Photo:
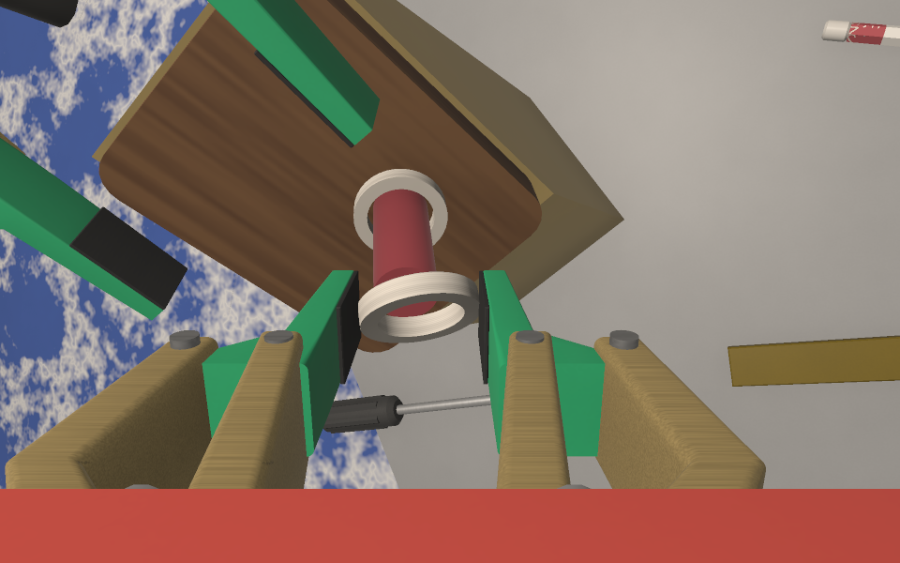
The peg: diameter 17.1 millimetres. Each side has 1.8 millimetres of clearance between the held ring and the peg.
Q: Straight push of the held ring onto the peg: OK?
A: No. Tilt the held ring's rear end 4.6° left and 26.9° closer to the camera, pivoting on its leading end. Shift the held ring 2.8 mm left and 8.0 mm farther from the camera. Then guide it straight on.
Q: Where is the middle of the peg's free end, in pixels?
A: (406, 293)
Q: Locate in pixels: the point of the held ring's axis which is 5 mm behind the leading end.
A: (421, 318)
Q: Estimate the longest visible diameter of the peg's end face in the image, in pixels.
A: 65
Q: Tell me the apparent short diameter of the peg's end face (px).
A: 51
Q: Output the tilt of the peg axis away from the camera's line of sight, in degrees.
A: 38.7
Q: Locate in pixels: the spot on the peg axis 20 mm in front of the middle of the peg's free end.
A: (410, 346)
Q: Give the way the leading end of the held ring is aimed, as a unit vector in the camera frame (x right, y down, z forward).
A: [-0.18, -0.89, 0.42]
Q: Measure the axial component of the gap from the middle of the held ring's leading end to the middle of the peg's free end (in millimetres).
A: 12.5
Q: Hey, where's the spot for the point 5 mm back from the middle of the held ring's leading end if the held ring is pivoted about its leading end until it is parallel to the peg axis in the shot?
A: (419, 312)
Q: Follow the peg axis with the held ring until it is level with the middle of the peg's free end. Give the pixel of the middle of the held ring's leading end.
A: (415, 268)
